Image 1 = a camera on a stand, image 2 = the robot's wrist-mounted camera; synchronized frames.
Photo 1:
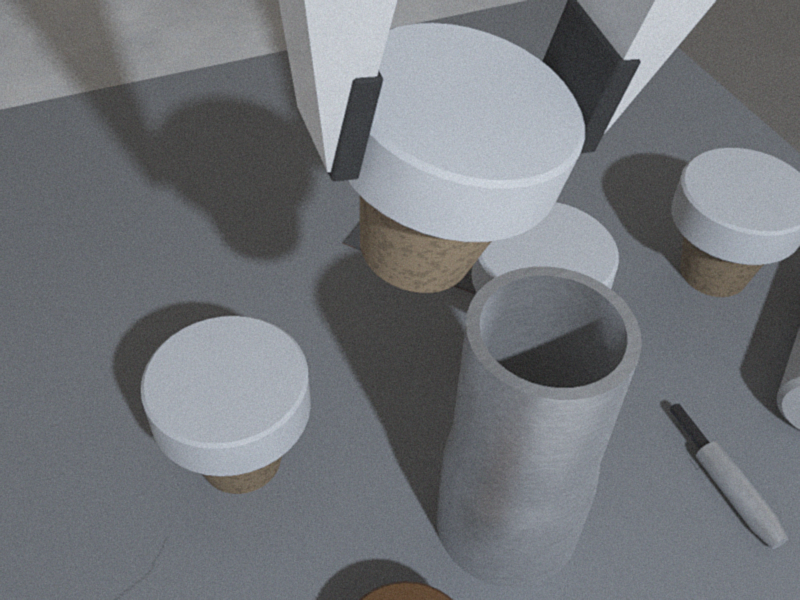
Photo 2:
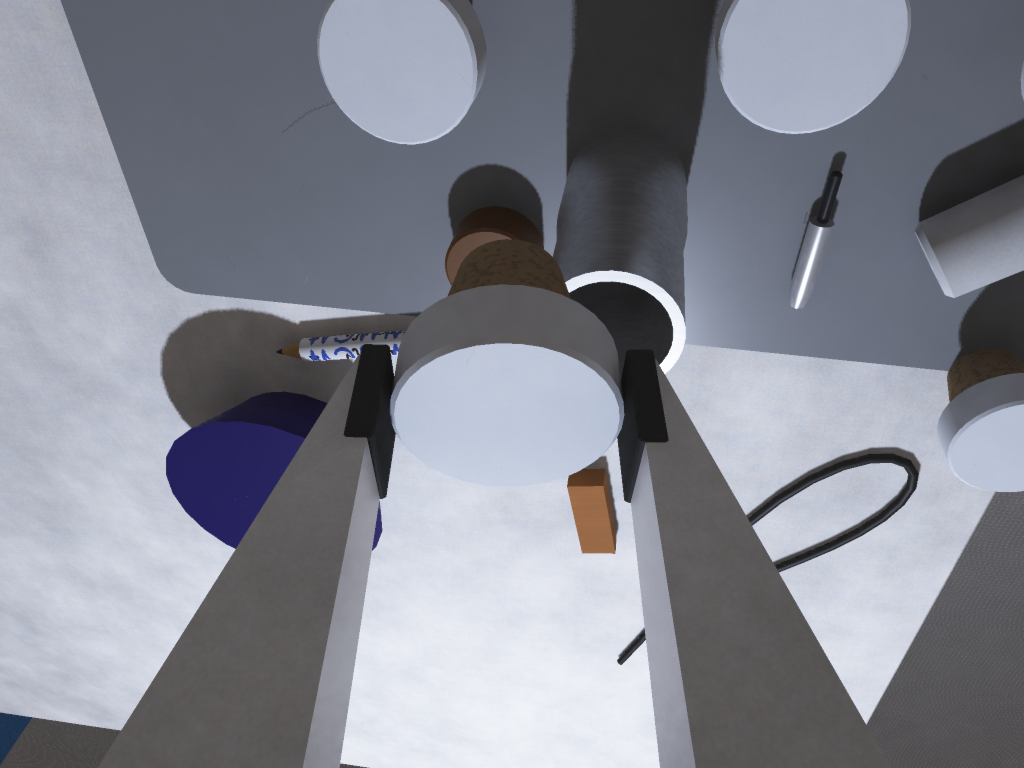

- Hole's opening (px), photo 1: [553, 328]
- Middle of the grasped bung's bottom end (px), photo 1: [415, 248]
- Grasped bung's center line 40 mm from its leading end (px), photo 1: [464, 106]
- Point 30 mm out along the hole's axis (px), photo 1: [576, 231]
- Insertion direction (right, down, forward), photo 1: [-0.03, 0.67, 0.74]
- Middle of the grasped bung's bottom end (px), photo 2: [509, 282]
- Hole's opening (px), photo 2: [609, 334]
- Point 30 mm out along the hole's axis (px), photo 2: [601, 410]
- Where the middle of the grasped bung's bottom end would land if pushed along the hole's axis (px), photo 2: [519, 252]
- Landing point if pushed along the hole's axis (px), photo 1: [412, 291]

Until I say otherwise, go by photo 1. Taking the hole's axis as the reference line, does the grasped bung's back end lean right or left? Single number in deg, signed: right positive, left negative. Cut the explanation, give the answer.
11

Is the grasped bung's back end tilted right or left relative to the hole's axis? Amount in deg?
Right, 11 degrees

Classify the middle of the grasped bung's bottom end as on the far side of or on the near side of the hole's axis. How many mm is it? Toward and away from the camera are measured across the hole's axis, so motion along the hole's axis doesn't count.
Far side, 5 mm

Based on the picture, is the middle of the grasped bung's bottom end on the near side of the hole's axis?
No

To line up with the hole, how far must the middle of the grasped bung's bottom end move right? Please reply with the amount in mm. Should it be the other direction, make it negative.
33

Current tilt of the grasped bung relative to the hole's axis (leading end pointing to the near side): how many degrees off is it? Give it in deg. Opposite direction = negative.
-1

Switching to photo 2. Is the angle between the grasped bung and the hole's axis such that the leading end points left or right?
Left
